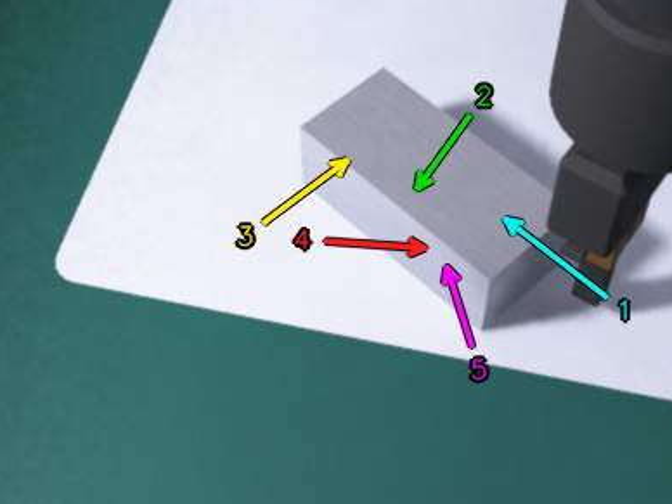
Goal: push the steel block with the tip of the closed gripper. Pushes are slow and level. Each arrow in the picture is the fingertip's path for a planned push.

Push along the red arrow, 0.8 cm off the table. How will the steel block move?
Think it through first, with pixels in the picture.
The push goes from (326, 241) to (424, 248).
In the picture, it goes mostly right.
The center of mass is at (430, 195). Projected to the push's height, it's at (428, 213).
The push's line passes below the center of mass.
Pushing right, below the center of mass, turns it counterclockwise.
Answer: It slides, and turns counterclockwise by about 15° (seen from above).
